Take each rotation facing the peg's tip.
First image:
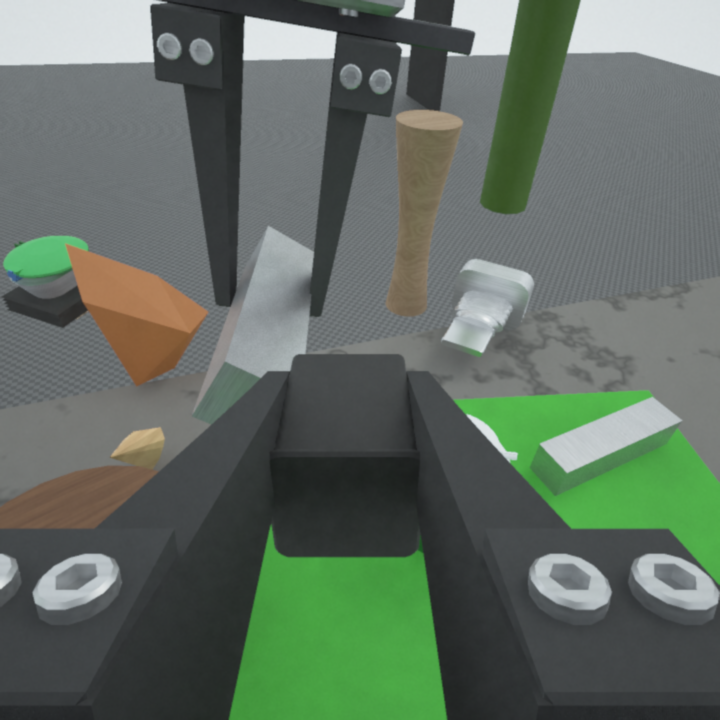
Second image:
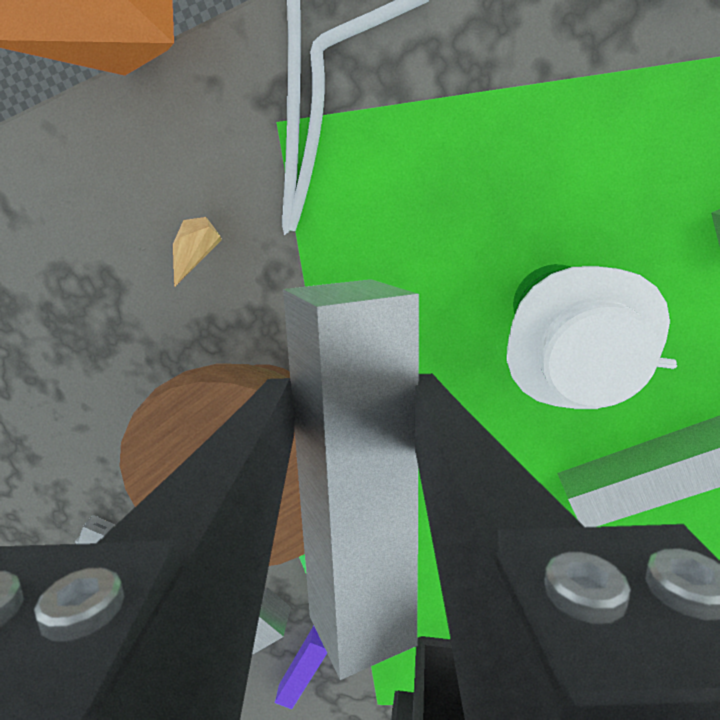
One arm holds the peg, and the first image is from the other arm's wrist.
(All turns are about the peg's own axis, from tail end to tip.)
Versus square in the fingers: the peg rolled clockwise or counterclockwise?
Clockwise
